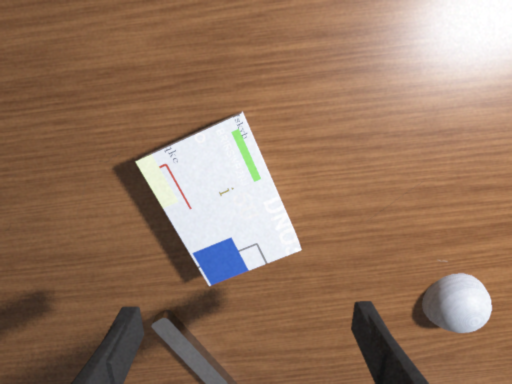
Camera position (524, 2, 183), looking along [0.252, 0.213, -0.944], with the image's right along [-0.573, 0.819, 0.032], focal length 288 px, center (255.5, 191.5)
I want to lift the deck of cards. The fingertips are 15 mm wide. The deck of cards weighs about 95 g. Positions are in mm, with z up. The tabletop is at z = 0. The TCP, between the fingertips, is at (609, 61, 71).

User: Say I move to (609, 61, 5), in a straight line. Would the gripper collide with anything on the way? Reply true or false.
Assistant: false

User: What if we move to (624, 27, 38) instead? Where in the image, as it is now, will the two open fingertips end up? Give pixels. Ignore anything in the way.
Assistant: (95, 269) and (271, 266)

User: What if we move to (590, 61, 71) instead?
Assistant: (161, 293) and (378, 288)

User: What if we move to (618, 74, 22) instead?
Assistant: (177, 282) and (331, 279)

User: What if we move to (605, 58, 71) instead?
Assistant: (140, 311) and (352, 306)
